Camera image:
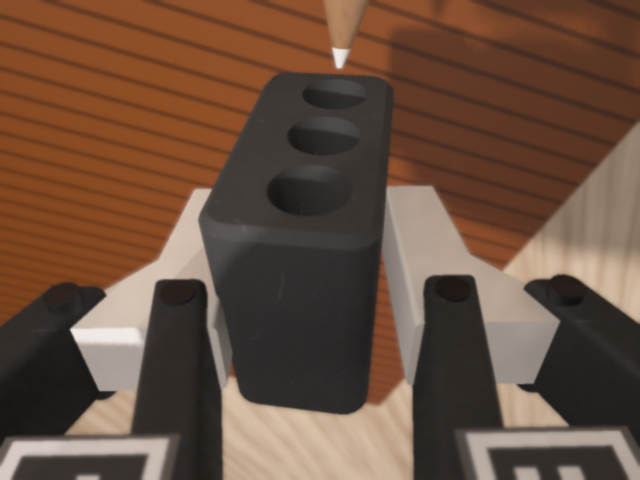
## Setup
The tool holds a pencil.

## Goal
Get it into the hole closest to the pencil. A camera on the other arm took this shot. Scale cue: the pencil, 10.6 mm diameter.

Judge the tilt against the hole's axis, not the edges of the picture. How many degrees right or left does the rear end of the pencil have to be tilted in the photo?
5° left.
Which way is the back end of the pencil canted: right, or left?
It's canted right.
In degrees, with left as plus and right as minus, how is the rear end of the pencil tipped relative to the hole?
-5°
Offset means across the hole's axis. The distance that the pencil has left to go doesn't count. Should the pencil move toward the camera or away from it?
toward
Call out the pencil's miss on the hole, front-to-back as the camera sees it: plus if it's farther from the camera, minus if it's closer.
+4 mm
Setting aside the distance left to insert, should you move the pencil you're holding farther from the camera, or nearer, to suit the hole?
Nearer
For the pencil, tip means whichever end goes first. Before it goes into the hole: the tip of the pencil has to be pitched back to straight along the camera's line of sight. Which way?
Away from the lens
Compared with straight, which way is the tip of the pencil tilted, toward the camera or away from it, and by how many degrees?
Toward the camera, 7°
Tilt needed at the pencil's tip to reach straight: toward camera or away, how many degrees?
Away, 7°
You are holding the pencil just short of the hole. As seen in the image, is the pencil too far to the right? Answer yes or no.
Yes
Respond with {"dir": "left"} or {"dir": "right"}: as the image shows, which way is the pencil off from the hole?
{"dir": "right"}
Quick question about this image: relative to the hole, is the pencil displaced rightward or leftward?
It's displaced rightward.
